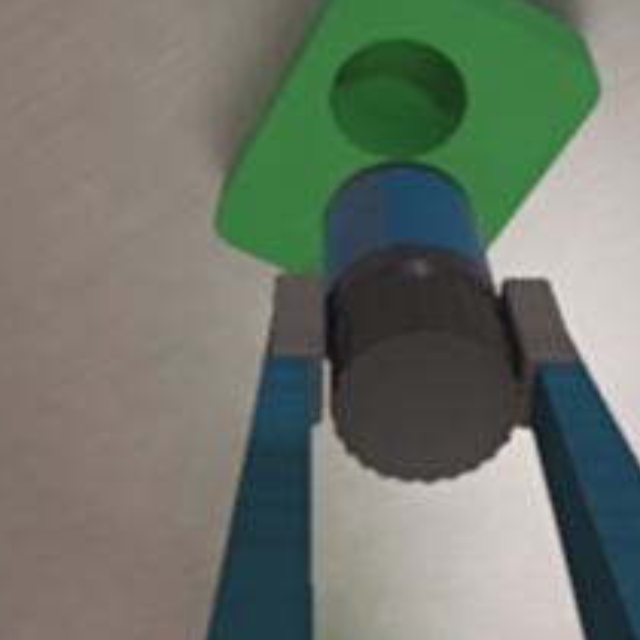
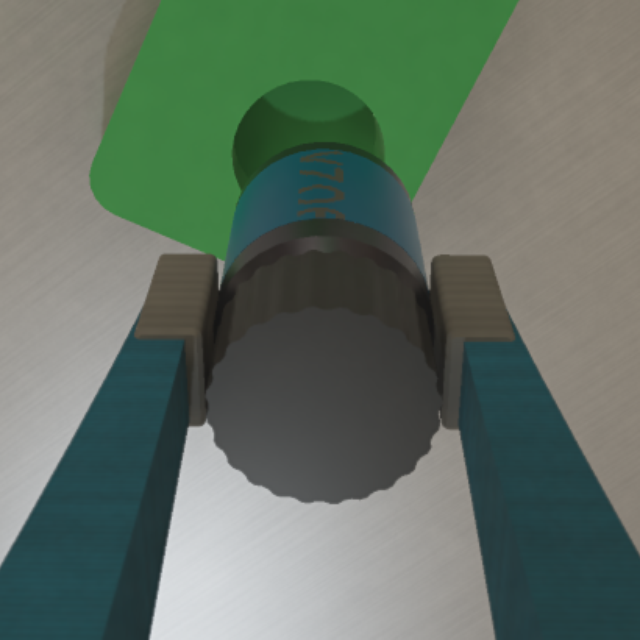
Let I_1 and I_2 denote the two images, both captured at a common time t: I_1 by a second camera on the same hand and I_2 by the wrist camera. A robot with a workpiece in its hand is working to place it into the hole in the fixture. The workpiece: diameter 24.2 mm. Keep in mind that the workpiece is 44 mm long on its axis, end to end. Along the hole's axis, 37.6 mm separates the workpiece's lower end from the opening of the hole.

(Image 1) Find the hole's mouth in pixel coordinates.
[398, 100]
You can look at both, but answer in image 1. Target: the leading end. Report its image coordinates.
[397, 222]
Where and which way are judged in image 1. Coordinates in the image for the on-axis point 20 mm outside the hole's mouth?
[398, 156]
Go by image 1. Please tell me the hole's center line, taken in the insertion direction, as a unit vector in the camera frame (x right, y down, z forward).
[0.08, -0.48, 0.88]
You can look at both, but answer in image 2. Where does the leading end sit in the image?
[324, 220]
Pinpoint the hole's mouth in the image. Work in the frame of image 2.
[308, 155]
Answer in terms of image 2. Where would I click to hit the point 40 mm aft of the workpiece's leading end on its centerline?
[323, 384]
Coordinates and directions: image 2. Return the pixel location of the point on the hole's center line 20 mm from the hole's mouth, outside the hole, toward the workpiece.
[316, 190]
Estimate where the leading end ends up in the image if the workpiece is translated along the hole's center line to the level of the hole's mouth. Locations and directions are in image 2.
[308, 148]
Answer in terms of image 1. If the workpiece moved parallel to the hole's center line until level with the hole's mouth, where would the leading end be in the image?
[397, 106]
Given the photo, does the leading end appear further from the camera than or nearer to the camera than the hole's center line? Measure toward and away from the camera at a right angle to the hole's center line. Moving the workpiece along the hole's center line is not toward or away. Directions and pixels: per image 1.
Further
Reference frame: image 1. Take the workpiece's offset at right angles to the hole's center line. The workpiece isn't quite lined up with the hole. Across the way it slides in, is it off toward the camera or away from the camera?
away
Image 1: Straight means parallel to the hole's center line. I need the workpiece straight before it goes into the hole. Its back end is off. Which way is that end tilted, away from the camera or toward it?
Toward the camera.
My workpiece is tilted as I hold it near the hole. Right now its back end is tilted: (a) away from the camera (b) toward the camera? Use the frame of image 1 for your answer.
b
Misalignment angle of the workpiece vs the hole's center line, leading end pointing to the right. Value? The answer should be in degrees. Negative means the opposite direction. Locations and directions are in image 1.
-4
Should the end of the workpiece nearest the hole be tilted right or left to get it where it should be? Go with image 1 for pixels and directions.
right
